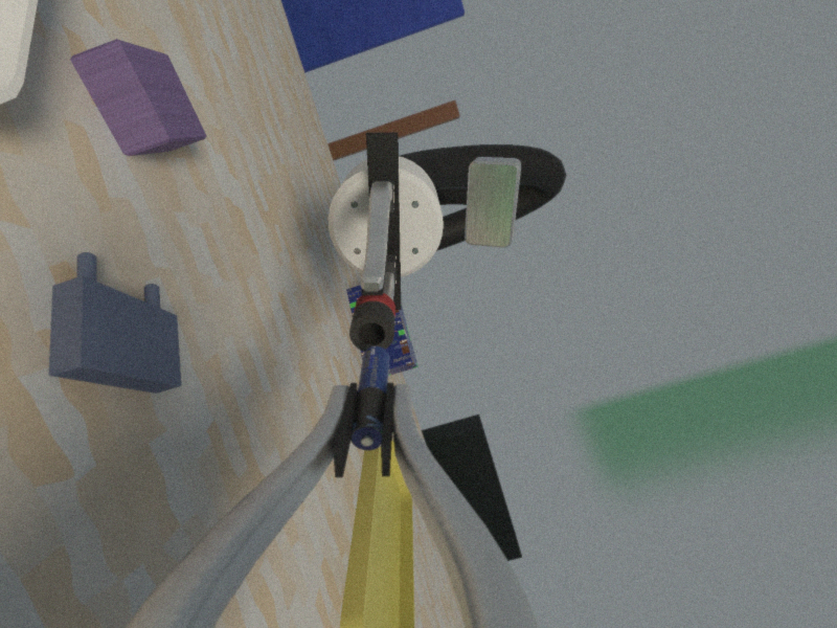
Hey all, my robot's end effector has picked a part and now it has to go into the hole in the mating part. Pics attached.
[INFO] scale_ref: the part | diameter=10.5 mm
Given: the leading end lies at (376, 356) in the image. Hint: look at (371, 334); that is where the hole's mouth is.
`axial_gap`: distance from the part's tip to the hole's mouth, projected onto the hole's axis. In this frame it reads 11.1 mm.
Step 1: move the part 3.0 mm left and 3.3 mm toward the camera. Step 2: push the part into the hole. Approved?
Yes. It's already straight, so go ahead.
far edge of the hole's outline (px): (370, 345)
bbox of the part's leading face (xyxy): [363, 346, 389, 367]
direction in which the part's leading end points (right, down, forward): [-0.02, -0.48, 0.88]
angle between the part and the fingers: 10 degrees
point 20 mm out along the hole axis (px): (367, 362)
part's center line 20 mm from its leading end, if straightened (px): (372, 389)
